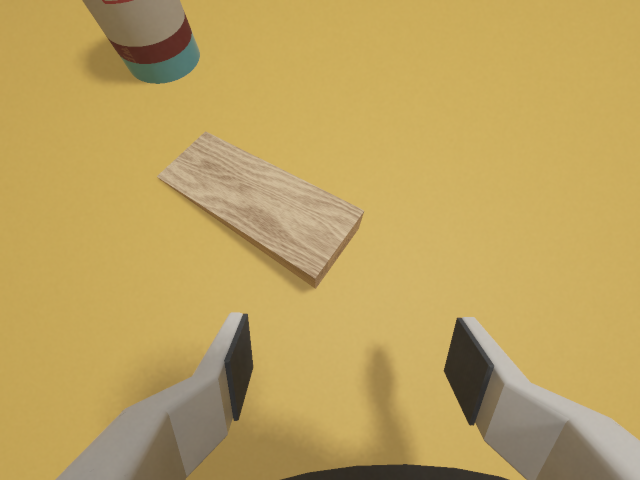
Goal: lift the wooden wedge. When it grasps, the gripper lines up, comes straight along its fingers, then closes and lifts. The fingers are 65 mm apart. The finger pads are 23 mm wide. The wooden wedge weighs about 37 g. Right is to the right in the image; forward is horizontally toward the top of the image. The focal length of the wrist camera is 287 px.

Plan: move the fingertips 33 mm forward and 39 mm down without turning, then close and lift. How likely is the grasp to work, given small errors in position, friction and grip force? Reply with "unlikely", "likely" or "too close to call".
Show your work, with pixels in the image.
Open fingertips: [274, 274] and [406, 277]
Their height above the table: 10 mm
Way in: clear.
The fingers overlap it by 11 mm from their tips.
They only catch its edge, so the first finger pushes it aside.
Answer: unlikely

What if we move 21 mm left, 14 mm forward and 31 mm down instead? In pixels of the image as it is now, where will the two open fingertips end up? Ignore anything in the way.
[223, 310] and [368, 313]

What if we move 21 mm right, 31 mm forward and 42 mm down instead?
[315, 278] and [444, 280]

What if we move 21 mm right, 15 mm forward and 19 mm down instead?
[314, 303] and [473, 306]

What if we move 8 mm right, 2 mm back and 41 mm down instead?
[287, 349] and [429, 352]

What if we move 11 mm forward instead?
[253, 308] and [444, 311]

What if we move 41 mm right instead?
[377, 341] and [575, 344]

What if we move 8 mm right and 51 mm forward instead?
[282, 204] and [447, 207]
